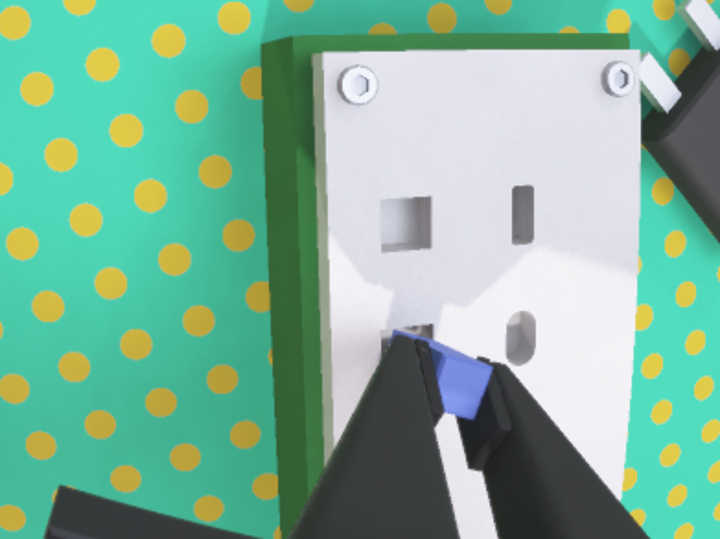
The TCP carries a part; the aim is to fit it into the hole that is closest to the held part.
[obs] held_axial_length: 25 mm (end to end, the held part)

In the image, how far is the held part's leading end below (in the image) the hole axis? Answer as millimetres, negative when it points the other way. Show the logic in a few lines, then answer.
Leading end at [407, 357], hole at [407, 352]
Gap along the axis ≈ 0.8 mm
Pushed straight in, it lands at [406, 356]
Its miss has a component of 3.4 px toward the bottom of the picture
Scale that way ≈ 5.34 px/mm
Offset = 3.4 / 5.34 = 0.6 mm
=> 0.6
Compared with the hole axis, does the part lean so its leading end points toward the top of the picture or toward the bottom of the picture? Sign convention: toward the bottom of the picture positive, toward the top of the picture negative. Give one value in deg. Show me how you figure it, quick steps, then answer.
Leading end at [407, 357]
20 mm back along its center line: [448, 380]
If it were straight, that would be at [447, 396]
The difference has a component of 15.4 px toward the top of the picture
At about 6.0 px/mm, that's 15.4 / 6.0 = 2.6 mm
Its tail end leans asin(2.6 / 20) = 7° that way, so its leading end points toward the bottom of the picture
=> 7
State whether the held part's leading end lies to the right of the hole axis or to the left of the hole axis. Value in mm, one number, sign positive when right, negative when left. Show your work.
Leading end at [407, 357], hole at [407, 352]
Gap along the axis ≈ 0.8 mm
Pushed straight in, it lands at [406, 356]
Its miss has a component of 1.4 px left
Scale that way ≈ 5.4 px/mm
Offset = 1.4 / 5.4 = 0.3 mm
=> -0.3
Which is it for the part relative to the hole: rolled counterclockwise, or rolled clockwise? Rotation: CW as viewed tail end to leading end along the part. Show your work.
Across its leading end, its midline runs from [400, 377] to [413, 337]
Matched to the hole, that would run from [408, 378] to [406, 336]
So it's rolled about 21° clockwise
=> clockwise
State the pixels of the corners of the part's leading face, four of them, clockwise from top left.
[394, 332], [432, 342], [419, 382], [381, 372]
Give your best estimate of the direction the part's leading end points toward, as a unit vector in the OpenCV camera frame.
[-0.20, 0.04, 0.98]
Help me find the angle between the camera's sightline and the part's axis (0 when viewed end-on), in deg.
21
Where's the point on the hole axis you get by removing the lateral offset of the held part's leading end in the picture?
[408, 354]
